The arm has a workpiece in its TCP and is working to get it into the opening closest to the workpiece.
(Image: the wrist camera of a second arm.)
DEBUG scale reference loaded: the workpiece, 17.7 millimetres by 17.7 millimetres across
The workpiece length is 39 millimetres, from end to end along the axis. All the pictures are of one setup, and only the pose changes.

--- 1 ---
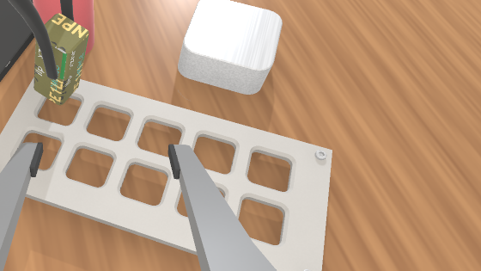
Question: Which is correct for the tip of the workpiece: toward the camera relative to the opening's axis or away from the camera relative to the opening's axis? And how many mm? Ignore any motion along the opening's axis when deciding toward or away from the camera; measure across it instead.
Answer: away, 2.4 mm

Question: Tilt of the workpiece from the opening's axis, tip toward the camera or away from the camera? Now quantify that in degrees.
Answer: away, 4°

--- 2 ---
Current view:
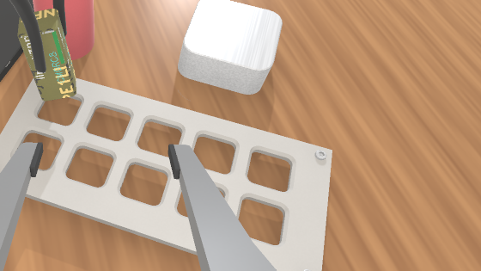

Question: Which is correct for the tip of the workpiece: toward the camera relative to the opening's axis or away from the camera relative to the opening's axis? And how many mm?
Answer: away, 1.6 mm

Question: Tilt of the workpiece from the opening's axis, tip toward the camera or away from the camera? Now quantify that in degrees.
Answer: toward, 9°
